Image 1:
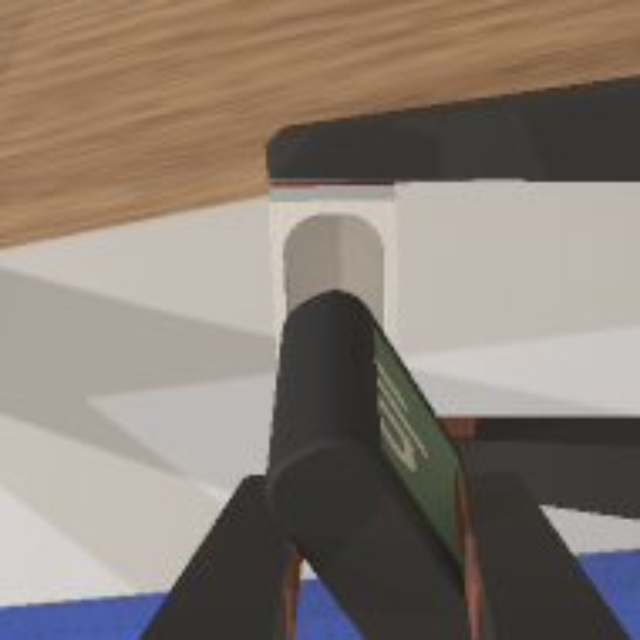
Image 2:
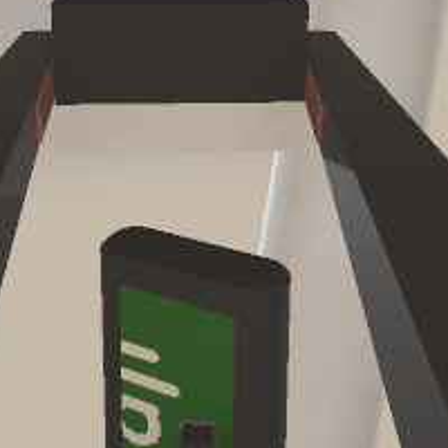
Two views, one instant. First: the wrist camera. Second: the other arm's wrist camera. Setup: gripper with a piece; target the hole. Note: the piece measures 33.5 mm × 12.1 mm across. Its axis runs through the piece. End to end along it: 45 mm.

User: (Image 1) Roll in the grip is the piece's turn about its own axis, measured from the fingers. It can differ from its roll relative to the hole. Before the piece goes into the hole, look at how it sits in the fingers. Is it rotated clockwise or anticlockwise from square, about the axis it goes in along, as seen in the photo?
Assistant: It's rotated anticlockwise from square.

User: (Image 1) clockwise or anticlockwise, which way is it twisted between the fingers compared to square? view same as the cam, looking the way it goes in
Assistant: anticlockwise

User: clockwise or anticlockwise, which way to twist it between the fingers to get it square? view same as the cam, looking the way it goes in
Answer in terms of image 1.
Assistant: clockwise

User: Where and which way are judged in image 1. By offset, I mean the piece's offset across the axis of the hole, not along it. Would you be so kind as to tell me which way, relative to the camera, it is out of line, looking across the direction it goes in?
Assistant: Away from the camera

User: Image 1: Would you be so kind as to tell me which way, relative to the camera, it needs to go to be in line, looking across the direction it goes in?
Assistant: Toward the camera

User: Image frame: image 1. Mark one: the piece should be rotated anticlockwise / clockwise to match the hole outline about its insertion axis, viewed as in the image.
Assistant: clockwise

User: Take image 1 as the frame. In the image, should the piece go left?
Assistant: Yes

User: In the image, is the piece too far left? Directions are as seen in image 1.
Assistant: No
